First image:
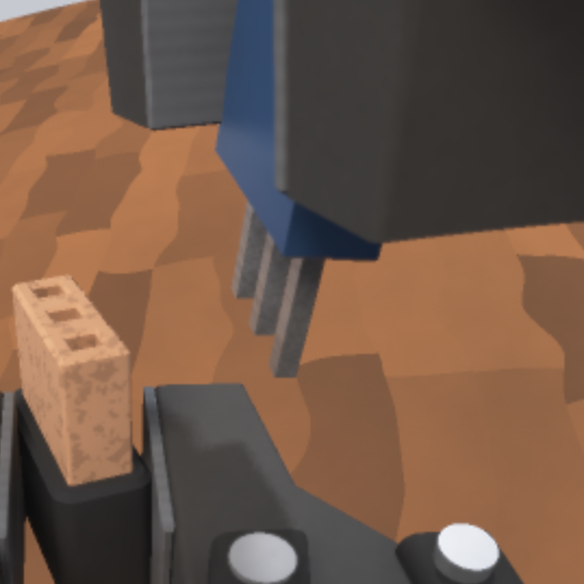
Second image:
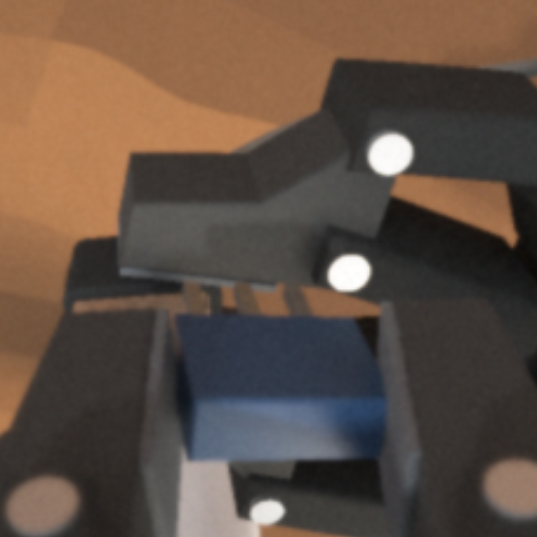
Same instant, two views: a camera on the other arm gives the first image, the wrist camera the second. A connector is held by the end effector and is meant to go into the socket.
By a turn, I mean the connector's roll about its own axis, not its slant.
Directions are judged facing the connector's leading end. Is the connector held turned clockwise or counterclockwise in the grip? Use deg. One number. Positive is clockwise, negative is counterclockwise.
-10
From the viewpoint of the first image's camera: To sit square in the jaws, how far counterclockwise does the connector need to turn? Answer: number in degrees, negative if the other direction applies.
10
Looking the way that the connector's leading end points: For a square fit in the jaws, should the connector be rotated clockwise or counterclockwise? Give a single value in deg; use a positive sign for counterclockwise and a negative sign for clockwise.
10
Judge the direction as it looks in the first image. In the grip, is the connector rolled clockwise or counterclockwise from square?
Clockwise
